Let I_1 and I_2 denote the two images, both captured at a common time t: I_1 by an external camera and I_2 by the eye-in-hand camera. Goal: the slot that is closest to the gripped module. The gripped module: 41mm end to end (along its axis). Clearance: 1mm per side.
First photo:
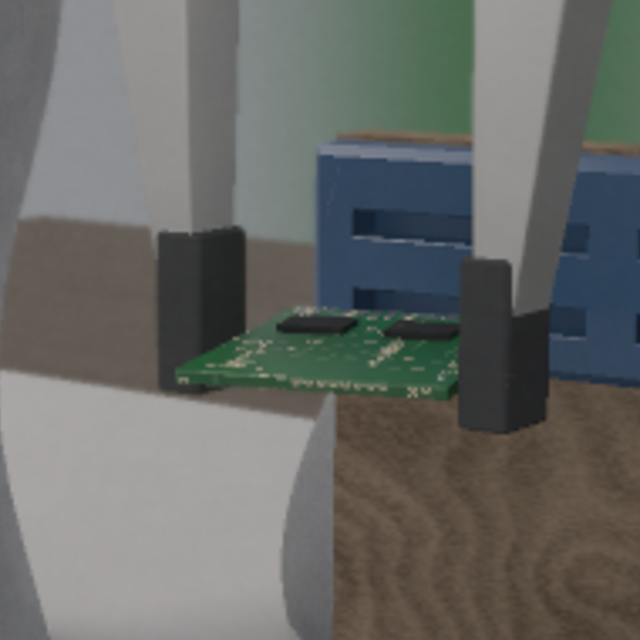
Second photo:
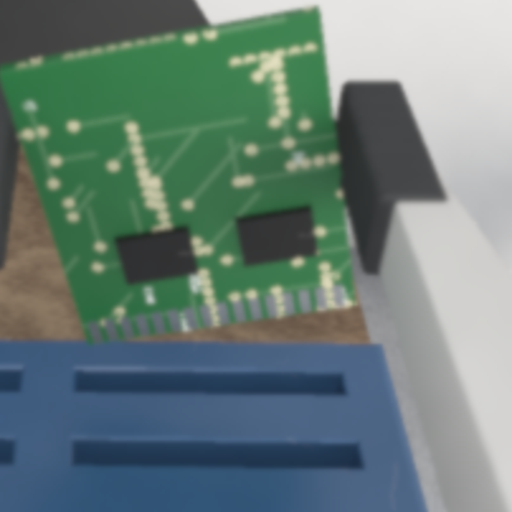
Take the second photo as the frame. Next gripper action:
Tilt the gripped module's tail end 13.3 deg right, pivoting on its leading end. Then push it straight in.
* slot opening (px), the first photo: (465, 312)
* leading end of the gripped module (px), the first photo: (415, 318)
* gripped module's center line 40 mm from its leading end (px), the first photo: (311, 383)
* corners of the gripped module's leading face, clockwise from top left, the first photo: (294, 306), (541, 319), (541, 331), (294, 318)
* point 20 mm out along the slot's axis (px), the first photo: (387, 332)
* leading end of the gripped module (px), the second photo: (219, 322)
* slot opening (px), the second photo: (209, 381)
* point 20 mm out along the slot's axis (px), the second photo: (220, 272)
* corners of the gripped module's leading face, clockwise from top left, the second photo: (88, 336), (353, 297), (356, 306), (88, 346)
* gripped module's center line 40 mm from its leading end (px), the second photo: (157, 47)
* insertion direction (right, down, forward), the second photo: [0.00, 0.81, 0.59]
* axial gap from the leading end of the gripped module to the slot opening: 12 mm
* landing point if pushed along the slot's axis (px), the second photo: (212, 385)
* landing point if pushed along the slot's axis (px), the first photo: (462, 307)
